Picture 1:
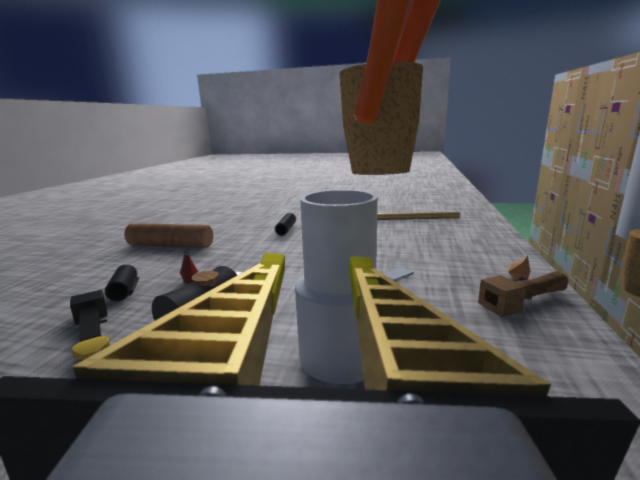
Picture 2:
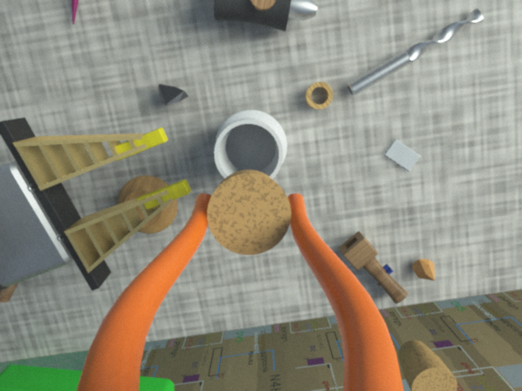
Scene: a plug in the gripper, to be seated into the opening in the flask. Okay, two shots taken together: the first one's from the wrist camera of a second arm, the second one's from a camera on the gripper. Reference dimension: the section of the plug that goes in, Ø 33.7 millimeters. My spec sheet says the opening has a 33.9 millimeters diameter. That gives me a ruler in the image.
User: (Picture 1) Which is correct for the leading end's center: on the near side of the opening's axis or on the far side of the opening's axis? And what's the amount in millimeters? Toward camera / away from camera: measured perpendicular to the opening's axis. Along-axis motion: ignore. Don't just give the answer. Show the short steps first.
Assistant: Leading end at (380, 172), opening at (338, 196)
Gap along the axis ≈ 12.6 mm
Pushed straight in, it lands at (380, 198)
Its miss has a component of 2.6 px to the near side
Scale that way ≈ 0.43 px/mm
Offset = 2.6 / 0.43 = 6.0 mm
Answer: Near side, 6.0 mm

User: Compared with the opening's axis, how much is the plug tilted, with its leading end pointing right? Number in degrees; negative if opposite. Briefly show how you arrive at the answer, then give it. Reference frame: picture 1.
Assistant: Leading end at (380, 172)
20 mm back along its center line: (380, 127)
If it were straight, that would be at (381, 127)
The difference has a component of 0.8 px left
At about 2.26 px/mm, that's 0.8 / 2.26 = 0.4 mm
Its tail end leans asin(0.4 / 20) = 1° that way, so its leading end points right
Answer: 1

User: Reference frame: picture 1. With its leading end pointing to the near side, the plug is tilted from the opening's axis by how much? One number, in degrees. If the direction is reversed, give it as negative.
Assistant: 3

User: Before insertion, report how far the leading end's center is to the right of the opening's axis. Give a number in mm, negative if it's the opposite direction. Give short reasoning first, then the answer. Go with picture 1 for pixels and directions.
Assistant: Leading end at (380, 172), opening at (338, 196)
Gap along the axis ≈ 12.6 mm
Pushed straight in, it lands at (380, 198)
Its miss has a component of 41.3 px right
Scale that way ≈ 2.06 px/mm
Offset = 41.3 / 2.06 = 20.0 mm
Answer: 20.0

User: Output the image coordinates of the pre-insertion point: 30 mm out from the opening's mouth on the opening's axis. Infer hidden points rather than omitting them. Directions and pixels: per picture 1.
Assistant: (337, 134)

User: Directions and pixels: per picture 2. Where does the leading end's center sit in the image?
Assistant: (247, 196)

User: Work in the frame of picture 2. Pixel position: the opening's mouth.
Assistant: (248, 154)

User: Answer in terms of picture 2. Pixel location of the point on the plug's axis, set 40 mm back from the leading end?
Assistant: (249, 213)

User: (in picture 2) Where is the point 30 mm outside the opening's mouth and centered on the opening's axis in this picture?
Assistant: (246, 161)

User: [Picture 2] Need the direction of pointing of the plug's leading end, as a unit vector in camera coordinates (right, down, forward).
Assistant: [-0.05, -0.18, 0.98]

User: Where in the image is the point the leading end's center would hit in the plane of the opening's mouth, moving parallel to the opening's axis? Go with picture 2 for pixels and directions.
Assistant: (248, 191)

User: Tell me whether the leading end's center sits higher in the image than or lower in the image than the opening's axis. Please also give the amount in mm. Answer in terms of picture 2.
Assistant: Lower, 20.9 mm

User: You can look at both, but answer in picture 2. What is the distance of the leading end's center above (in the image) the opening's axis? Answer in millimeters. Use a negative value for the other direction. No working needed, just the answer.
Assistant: -20.9

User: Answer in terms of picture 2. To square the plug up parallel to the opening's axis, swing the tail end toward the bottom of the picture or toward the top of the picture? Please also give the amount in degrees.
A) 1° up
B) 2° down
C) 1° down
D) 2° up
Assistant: B

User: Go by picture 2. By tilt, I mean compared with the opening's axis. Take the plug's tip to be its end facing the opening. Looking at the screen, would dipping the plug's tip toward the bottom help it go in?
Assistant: No
